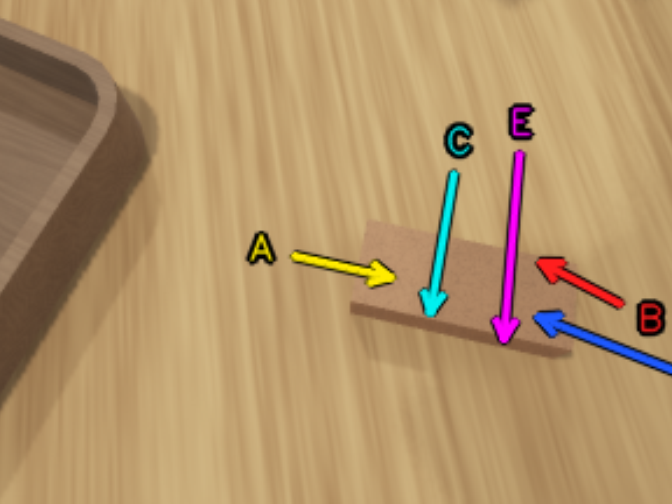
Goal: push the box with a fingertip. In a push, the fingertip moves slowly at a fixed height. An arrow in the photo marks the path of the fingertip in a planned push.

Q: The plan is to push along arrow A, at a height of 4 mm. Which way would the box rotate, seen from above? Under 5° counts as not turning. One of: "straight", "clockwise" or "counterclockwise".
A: straight
